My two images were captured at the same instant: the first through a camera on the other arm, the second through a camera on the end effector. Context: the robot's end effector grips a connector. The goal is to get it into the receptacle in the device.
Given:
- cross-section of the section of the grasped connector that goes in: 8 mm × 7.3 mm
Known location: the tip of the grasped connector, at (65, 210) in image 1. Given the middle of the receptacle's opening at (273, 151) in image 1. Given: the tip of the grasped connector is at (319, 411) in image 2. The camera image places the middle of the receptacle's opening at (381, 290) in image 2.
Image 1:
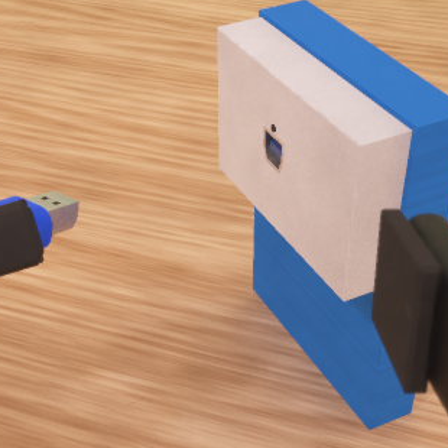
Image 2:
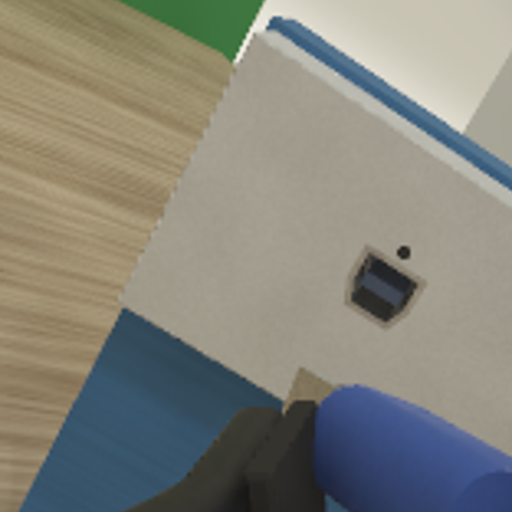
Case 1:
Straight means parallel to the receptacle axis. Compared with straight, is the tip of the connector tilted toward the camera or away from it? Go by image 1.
The tip is tilted 34° away from the camera.

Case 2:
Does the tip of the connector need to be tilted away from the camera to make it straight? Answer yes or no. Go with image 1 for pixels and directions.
no

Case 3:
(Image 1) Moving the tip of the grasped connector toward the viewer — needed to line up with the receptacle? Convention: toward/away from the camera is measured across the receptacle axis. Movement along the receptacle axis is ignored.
no

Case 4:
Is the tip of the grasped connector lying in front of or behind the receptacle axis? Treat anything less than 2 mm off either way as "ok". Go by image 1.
ok

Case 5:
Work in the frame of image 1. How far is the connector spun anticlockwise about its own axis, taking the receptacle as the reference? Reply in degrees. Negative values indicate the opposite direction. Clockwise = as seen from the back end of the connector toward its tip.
4
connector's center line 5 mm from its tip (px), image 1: (51, 214)
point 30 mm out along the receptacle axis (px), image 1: (167, 181)
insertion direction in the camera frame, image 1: [0.90, -0.30, 0.31]
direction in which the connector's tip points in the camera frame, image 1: [0.55, -0.30, 0.78]
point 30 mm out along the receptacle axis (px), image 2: (348, 342)
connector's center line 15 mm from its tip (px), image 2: (387, 456)
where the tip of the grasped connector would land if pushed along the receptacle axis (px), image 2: (391, 289)
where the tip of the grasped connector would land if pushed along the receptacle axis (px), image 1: (275, 150)
